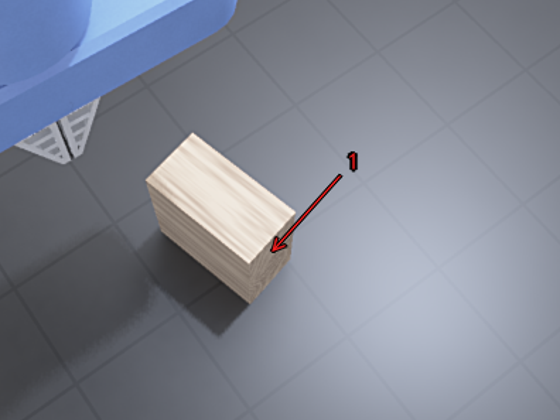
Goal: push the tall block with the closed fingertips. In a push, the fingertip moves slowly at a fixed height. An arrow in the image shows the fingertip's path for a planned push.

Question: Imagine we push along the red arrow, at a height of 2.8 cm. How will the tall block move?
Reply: It slides, and turns clockwise by about 30° (seen from above).
